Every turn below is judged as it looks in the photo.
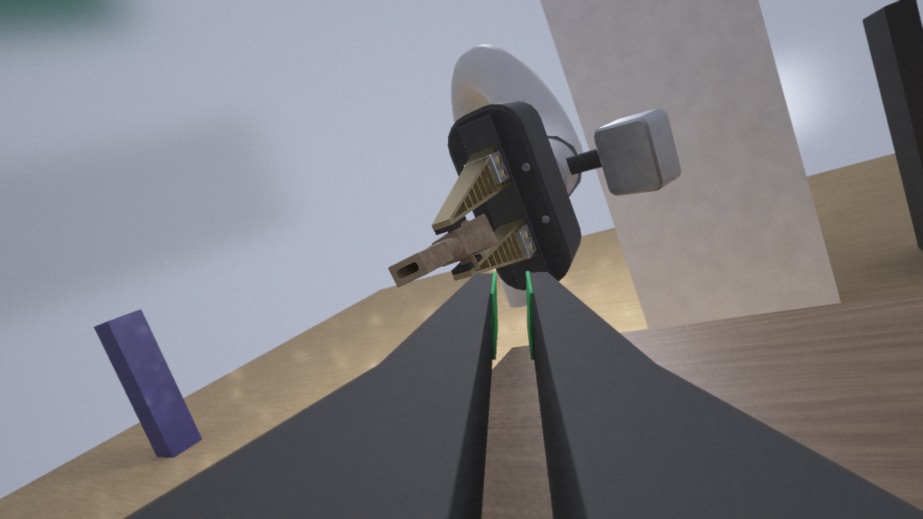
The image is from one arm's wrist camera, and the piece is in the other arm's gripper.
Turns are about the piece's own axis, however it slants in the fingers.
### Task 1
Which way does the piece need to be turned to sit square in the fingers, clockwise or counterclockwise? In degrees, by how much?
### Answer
Clockwise, 7 degrees

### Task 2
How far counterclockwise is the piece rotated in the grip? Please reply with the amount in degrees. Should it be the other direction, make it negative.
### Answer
7

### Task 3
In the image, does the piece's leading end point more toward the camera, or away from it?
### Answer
Toward
